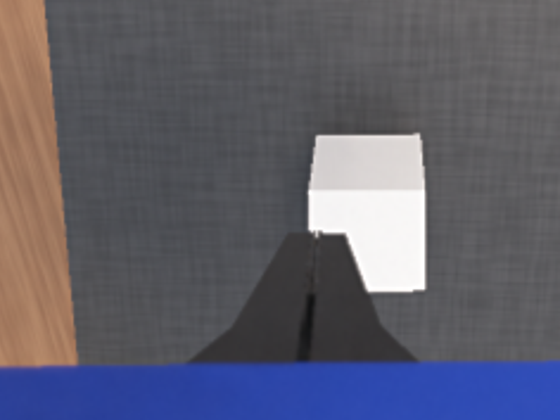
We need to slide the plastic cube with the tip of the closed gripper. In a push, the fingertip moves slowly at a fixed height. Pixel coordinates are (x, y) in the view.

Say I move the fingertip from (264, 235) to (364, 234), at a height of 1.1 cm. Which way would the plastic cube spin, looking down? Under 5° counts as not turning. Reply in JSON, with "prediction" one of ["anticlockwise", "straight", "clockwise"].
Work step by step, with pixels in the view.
In the view, it goes mostly right.
The center of mass is at (368, 209). Projected to the push's height, it's at (368, 195).
The push's line passes below the center of mass.
Pushing right, below the center of mass, turns it counterclockwise.
Answer: {"prediction": "anticlockwise"}
